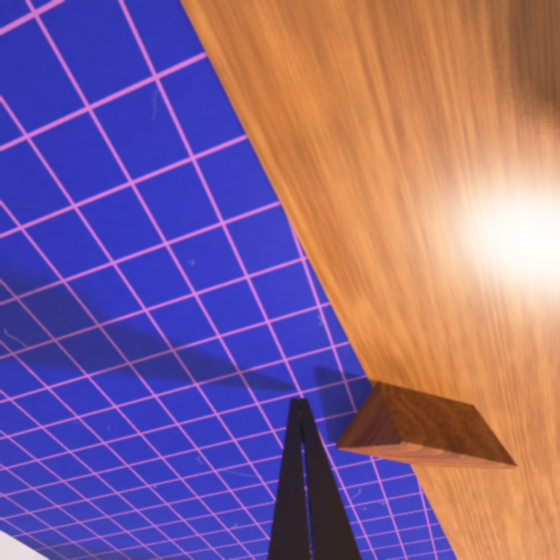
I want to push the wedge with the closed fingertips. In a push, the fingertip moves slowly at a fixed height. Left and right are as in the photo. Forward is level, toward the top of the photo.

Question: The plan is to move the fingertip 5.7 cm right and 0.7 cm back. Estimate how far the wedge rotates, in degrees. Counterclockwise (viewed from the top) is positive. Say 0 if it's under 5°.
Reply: -19

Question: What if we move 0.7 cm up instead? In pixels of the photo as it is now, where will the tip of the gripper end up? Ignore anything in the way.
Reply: [299, 413]
